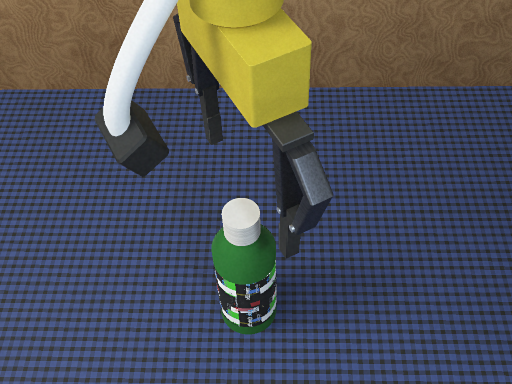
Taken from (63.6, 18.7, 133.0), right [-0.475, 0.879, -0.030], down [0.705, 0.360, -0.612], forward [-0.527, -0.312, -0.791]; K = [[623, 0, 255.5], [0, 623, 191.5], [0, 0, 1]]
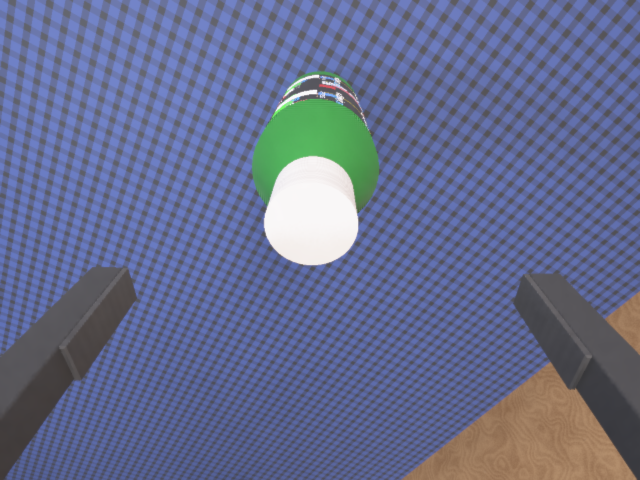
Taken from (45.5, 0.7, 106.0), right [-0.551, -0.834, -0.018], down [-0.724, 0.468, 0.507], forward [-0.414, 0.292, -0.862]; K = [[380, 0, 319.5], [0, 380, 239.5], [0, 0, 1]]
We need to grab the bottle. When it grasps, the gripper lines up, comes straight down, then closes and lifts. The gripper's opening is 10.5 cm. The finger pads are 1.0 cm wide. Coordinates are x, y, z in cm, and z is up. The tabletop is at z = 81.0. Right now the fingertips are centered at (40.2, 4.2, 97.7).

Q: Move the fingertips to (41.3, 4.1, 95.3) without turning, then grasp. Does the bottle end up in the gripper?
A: Yes.

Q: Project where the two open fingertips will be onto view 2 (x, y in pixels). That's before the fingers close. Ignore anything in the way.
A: (144, 212) and (475, 217)
